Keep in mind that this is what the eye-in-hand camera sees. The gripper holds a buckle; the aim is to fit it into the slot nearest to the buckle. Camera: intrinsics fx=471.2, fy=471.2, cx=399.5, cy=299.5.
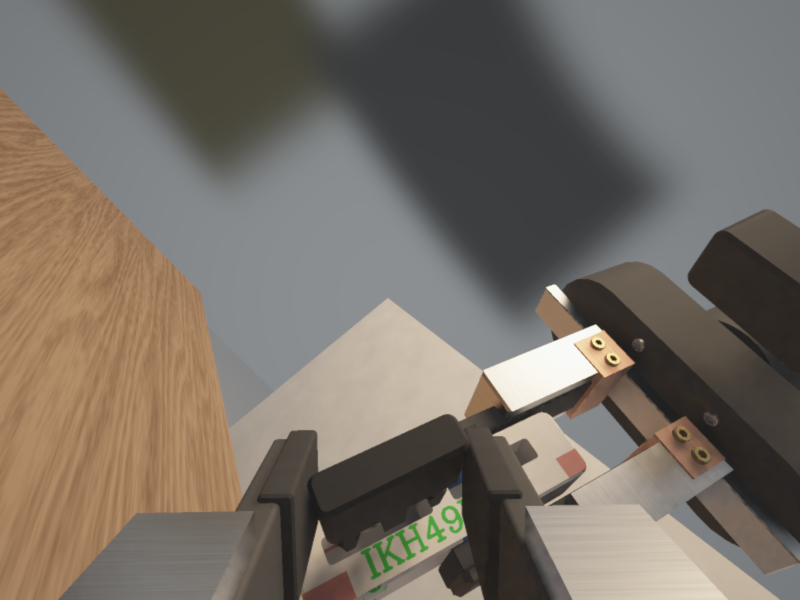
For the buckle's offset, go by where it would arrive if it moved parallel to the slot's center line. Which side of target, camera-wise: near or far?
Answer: Far.

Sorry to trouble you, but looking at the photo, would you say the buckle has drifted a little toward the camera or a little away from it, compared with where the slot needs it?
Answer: away
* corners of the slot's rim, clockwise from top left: (319, 539), (422, 488), (434, 511), (329, 566)
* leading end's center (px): (389, 515)
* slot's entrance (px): (378, 525)
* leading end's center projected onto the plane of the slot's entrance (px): (388, 521)
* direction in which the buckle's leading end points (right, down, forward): [-0.02, 0.65, 0.76]

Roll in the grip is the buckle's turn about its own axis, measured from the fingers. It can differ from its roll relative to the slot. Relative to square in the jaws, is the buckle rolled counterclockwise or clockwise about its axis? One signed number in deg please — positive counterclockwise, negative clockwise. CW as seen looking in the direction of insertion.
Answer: 25

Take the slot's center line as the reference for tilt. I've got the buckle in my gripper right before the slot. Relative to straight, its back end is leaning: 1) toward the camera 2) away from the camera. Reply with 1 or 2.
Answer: 1

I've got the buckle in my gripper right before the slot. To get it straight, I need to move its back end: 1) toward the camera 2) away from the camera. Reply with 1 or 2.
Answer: 2
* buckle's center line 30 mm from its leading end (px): (390, 475)

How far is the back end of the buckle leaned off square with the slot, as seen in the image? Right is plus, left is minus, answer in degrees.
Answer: -4°
